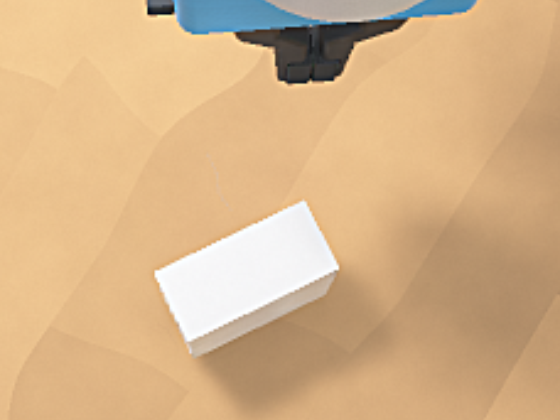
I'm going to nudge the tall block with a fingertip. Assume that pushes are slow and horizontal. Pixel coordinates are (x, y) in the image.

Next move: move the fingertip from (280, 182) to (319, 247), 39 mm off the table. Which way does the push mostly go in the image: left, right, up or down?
down

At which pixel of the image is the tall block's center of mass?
(245, 284)

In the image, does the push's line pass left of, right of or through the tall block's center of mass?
Right of it

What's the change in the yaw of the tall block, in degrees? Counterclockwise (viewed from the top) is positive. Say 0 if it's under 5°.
-28
